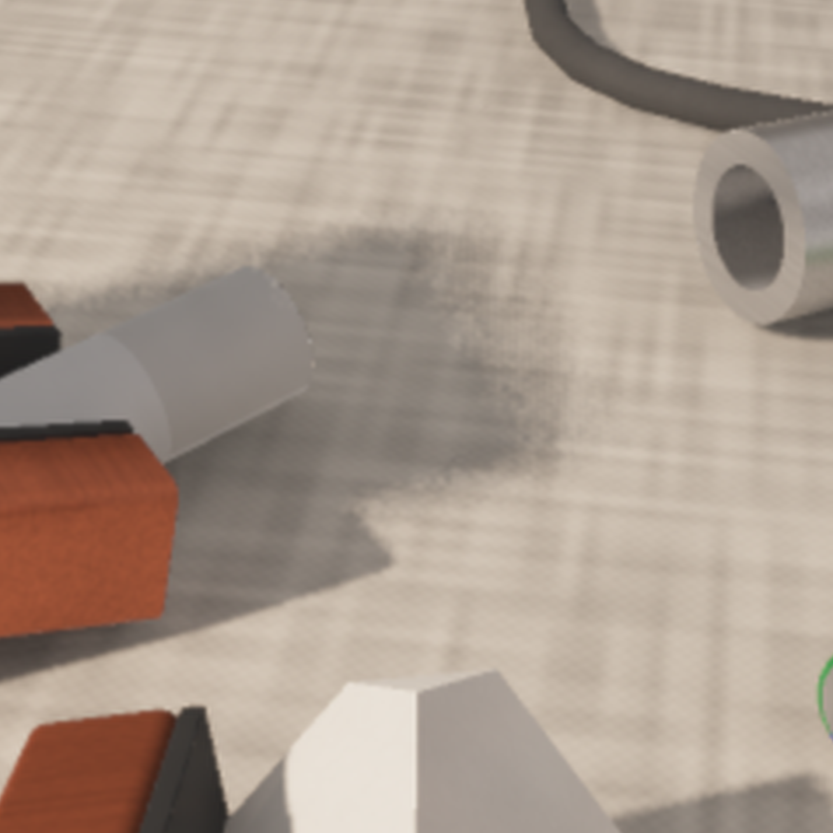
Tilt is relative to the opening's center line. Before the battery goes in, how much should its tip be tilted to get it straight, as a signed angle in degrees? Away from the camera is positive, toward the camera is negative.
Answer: -8°

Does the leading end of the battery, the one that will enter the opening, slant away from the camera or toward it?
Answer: away

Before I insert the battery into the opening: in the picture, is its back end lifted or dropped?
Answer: Dropped

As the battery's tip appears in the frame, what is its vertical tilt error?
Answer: Tip tilted up

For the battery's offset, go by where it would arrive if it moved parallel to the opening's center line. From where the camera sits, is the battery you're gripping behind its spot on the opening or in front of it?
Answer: Behind
